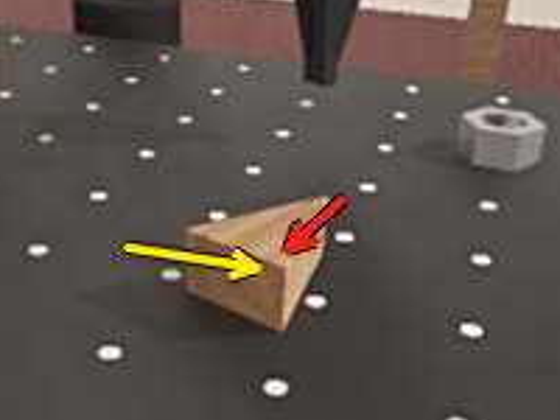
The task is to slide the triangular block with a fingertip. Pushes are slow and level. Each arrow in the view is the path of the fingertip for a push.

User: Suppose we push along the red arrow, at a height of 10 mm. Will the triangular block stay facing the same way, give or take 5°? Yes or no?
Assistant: No
